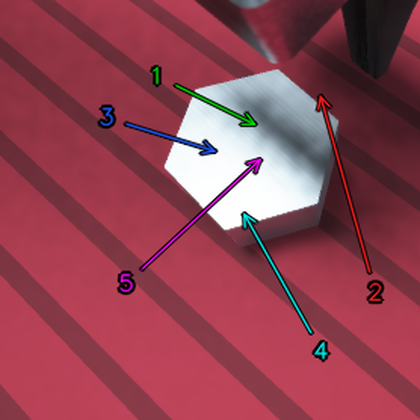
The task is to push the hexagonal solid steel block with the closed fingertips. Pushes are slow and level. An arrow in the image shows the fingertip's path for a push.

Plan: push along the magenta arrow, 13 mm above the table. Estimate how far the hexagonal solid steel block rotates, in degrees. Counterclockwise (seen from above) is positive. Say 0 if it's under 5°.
0
